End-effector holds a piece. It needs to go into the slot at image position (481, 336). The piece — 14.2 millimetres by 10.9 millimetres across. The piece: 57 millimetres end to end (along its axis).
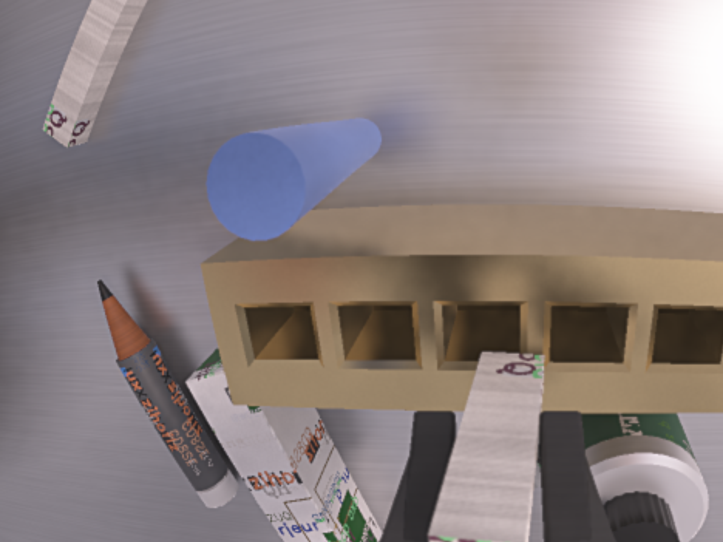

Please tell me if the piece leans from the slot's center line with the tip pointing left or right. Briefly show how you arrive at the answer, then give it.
Tip at (512, 373)
50 mm back along its center line: (483, 530)
If it were straight, that would be at (509, 527)
The difference has a component of 25.1 px left
At about 6.24 px/mm, that's 25.1 / 6.24 = 4.0 mm
Its rear end leans asin(4.0 / 50) = 5° that way, so its tip points right
So: right
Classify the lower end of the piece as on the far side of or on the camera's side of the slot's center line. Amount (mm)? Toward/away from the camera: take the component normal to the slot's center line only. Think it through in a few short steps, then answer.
Tip at (512, 373), slot at (481, 336)
Gap along the axis ≈ 0.8 mm
Pushed straight in, it lands at (512, 372)
Its miss has a component of 32.6 px away from the camera
Scale that way ≈ 3.85 px/mm
Offset = 32.6 / 3.85 = 8.5 mm
So: far side, 8.5 mm
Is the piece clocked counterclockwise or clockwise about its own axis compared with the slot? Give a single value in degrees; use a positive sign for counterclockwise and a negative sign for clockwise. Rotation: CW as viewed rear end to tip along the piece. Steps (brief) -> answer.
Across its tip, its midline runs from (482, 371) to (543, 375)
Matched to the slot, that would run from (482, 372) to (543, 375)
So it's rolled about 0°
So: 0
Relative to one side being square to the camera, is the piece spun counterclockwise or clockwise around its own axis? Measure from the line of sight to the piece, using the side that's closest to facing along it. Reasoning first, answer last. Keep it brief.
Across its tip, its midline runs from (482, 371) to (543, 375)
Square to the camera, that would run from (482, 368) to (543, 379)
So it's rolled about 8° counterclockwise
So: counterclockwise
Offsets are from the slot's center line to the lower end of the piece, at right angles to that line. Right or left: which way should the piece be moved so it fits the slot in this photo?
left
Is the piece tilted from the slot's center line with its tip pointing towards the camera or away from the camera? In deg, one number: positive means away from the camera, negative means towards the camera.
-1
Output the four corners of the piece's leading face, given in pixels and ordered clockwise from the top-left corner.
(482, 351), (544, 354), (542, 395), (482, 391)
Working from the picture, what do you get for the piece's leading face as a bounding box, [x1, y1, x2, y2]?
[482, 351, 544, 395]
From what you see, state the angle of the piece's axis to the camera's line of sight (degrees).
31 degrees
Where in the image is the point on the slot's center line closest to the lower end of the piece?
(480, 338)
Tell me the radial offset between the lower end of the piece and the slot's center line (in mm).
11.6 mm
